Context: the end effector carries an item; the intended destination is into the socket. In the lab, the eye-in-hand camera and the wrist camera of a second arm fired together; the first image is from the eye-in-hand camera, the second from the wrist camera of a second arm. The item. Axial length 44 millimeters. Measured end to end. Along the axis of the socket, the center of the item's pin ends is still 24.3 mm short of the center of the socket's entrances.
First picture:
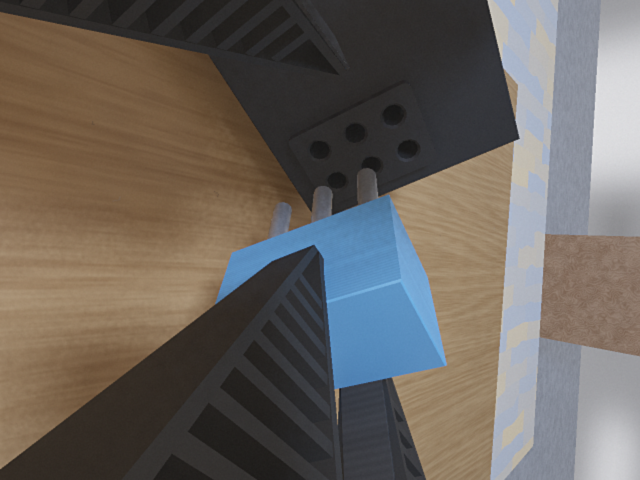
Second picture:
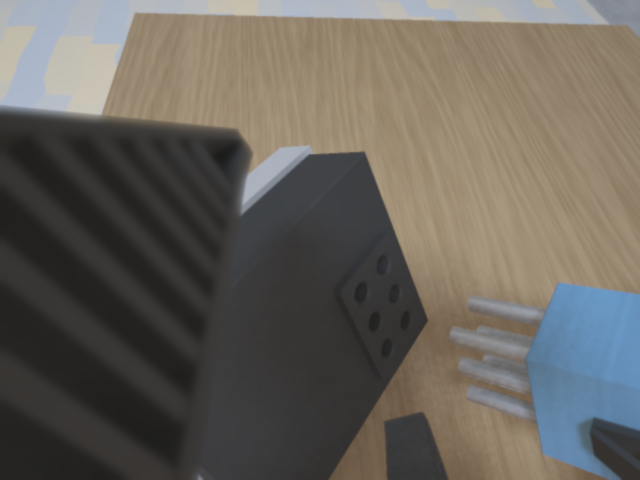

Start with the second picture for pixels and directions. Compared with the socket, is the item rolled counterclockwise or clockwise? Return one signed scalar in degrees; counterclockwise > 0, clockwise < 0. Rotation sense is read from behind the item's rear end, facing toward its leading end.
-1

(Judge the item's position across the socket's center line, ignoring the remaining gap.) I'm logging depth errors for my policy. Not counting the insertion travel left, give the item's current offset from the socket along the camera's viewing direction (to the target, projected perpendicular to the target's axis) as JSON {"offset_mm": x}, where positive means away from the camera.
{"offset_mm": 8.8}

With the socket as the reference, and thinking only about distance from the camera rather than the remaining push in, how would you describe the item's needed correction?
Closer to the camera

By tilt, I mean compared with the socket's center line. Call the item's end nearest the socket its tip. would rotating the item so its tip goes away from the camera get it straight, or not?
yes

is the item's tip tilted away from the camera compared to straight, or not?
no
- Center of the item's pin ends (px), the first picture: (333, 210)
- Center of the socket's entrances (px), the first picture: (363, 150)
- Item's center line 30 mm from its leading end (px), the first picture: (329, 296)
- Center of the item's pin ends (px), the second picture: (470, 348)
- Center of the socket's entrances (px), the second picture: (386, 308)
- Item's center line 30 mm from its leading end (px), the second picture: (592, 381)
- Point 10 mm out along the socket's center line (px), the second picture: (414, 314)
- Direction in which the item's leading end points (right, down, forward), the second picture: [-0.75, -0.10, 0.66]
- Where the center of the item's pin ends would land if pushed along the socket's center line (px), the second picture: (397, 329)
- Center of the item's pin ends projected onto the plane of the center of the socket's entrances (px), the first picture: (334, 166)
